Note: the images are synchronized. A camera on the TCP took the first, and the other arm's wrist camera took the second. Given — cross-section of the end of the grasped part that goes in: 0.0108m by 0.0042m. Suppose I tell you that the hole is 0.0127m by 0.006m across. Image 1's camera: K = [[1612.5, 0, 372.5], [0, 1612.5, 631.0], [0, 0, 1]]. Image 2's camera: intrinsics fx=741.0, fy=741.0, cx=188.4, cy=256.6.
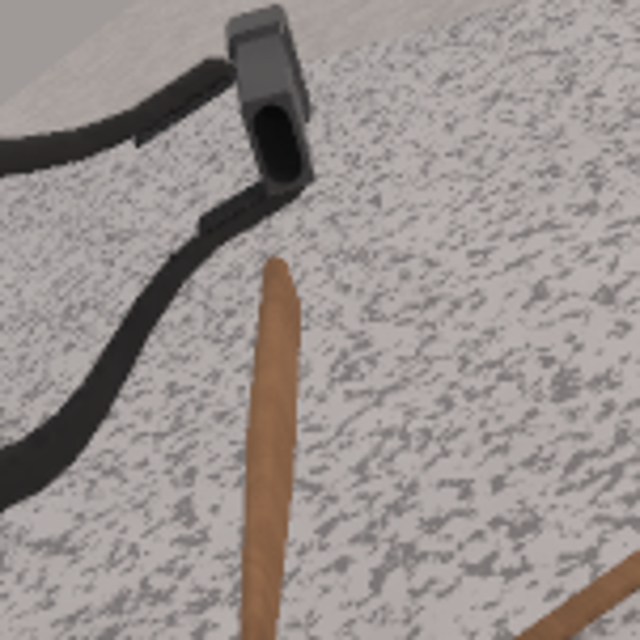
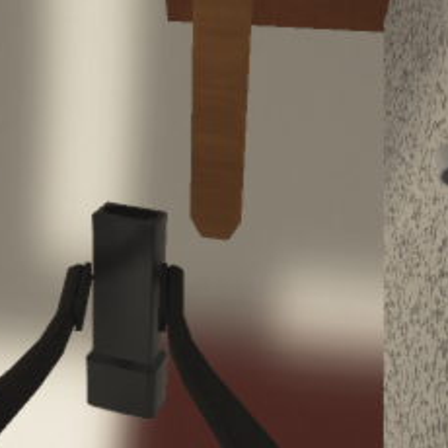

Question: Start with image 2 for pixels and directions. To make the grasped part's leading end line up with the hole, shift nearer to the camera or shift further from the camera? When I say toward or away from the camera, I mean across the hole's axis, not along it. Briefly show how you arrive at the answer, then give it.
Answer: Image 2: leading end at [214, 236], hole at [130, 212]
Image 1: leading end at [283, 279], hole at [278, 144]
Let g be the gap along the axis, d the offset away from image 2's camera, and s the offset to the right in image 2
s ≈ 18.5 mm
In image 2 it looks -4.5 mm out along the axis: 0.93 g + 0.37 d - 0.02 s = -4.5
In image 1 it looks -1.9 mm across the axis (right is positive): 0.89 d + 0.46 s = -1.9
Solving: g = 0.2 mm, d = -11.7 mm
Answer: Further

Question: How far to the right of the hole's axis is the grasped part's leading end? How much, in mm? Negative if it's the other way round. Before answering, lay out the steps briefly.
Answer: Leading end at [214, 236], hole at [130, 212]
Gap along the axis ≈ 0.2 mm
Pushed straight in, it lands at [214, 237]
Its miss has a component of 85.8 px to the right
Scale that way ≈ 4.63 px/mm
Offset = 85.8 / 4.63 = 18.5 mm
Answer: +18.5

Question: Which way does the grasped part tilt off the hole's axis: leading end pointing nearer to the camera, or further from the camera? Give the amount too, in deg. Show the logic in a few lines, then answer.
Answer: Leading end at [214, 236]
30 mm back along its center line: [219, 95]
If it were straight, that would be at [225, 93]
The difference has a component of 1.9 px nearer to the camera
At about 1.21 px/mm, that's 1.9 / 1.21 = 1.6 mm
Its back end leans asin(1.6 / 30) = 3° that way, so its leading end points further from the camera
Answer: 3 degrees further

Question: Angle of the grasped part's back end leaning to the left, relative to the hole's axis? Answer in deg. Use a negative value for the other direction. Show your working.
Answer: Leading end at [214, 236]
30 mm back along its center line: [219, 95]
If it were straight, that would be at [225, 93]
The difference has a component of 6.4 px to the left
At about 5.23 px/mm, that's 6.4 / 5.23 = 1.2 mm
Its back end leans asin(1.2 / 30) = 2° that way, so its leading end points to the right
Answer: +2

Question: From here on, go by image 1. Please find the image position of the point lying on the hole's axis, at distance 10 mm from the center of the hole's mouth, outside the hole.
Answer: [280, 164]

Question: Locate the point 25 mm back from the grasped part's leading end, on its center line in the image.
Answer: [278, 340]

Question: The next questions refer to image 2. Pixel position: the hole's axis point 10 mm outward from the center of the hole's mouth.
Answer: [130, 169]

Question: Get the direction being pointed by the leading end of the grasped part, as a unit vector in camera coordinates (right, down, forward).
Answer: [-0.01, 0.88, 0.47]

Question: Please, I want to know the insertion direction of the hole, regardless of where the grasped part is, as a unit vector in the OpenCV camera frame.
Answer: [-0.05, 0.90, 0.42]

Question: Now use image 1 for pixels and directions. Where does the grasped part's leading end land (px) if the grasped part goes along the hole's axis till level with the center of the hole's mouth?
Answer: [283, 279]
